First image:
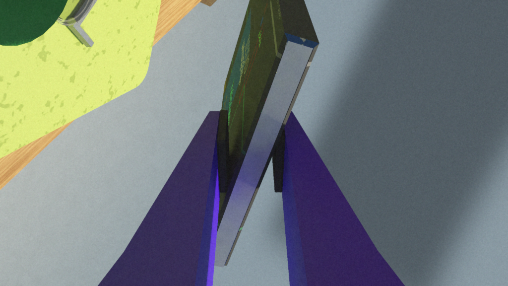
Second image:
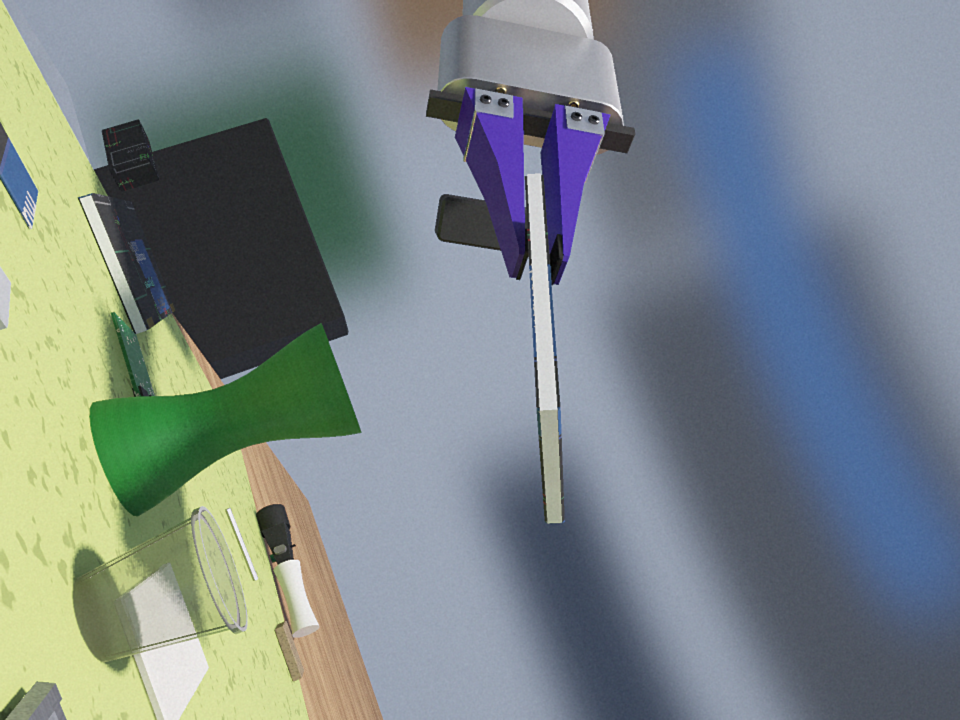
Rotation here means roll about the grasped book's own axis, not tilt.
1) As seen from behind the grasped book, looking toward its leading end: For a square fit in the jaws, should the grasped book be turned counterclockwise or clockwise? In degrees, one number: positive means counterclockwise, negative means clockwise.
17.1

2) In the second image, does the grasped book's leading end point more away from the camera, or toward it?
toward
